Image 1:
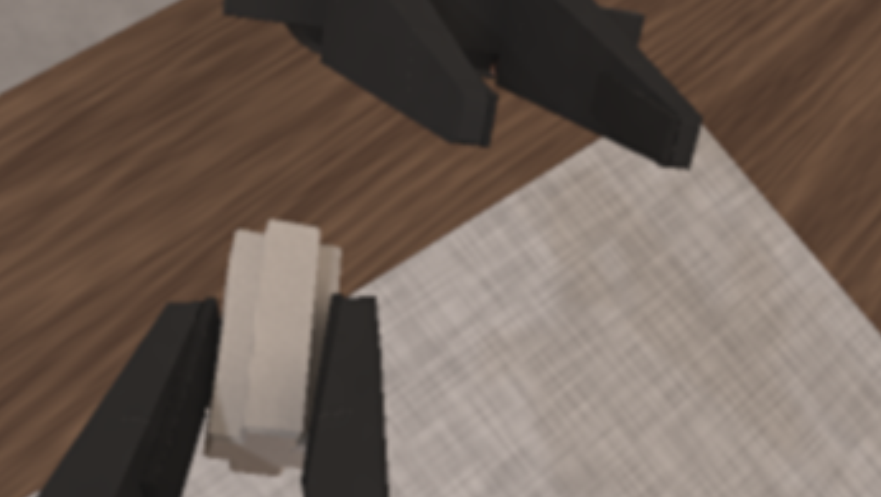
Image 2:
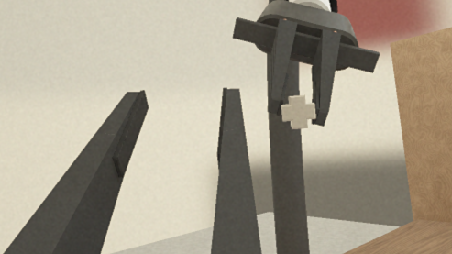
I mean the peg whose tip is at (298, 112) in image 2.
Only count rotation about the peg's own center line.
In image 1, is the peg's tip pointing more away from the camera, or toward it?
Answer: away

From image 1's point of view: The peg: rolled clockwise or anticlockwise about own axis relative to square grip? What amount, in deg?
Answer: clockwise, 19°

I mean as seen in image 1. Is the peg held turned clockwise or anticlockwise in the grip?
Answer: clockwise

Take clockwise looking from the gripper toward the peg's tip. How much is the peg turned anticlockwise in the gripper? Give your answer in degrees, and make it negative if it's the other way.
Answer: -19
